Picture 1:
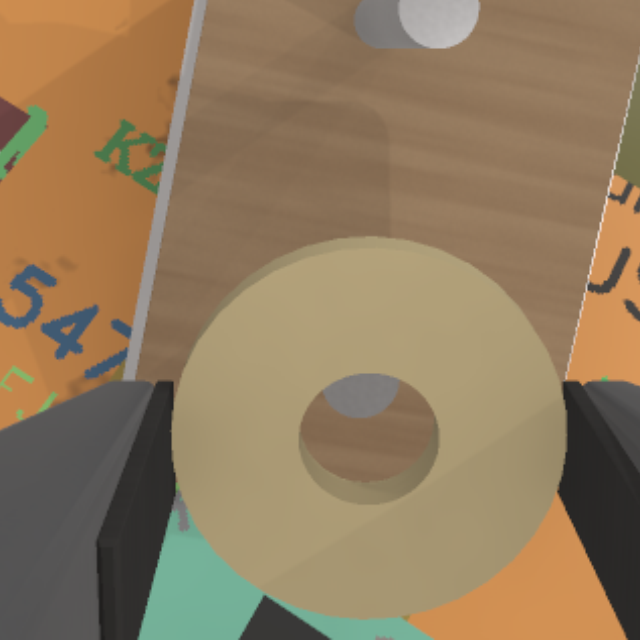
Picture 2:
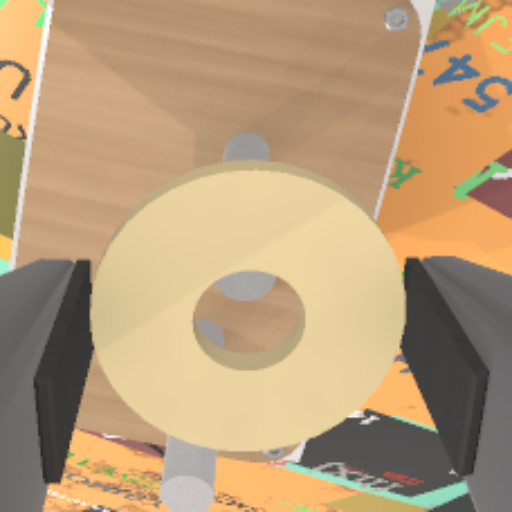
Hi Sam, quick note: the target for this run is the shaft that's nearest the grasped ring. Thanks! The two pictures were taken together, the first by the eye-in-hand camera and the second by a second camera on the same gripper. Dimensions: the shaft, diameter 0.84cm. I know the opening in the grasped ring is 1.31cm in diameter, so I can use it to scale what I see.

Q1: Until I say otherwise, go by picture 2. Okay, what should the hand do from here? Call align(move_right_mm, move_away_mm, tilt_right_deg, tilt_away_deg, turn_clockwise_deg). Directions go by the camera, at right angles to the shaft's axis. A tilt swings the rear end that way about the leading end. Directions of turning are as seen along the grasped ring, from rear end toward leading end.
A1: align(-0.4, 0.7, -3, 4, 0)
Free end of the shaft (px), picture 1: (360, 380)
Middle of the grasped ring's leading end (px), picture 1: (366, 419)
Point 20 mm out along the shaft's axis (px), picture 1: (383, 453)
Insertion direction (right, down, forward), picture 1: [-0.05, -0.10, 0.99]
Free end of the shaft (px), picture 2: (244, 273)
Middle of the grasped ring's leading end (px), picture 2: (247, 305)
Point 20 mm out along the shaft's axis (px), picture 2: (242, 354)
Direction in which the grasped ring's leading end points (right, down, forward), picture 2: [0.00, -0.17, 0.98]
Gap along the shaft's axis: 10.0 mm
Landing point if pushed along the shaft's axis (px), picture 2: (248, 268)
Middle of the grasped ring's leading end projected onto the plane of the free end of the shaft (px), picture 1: (356, 386)
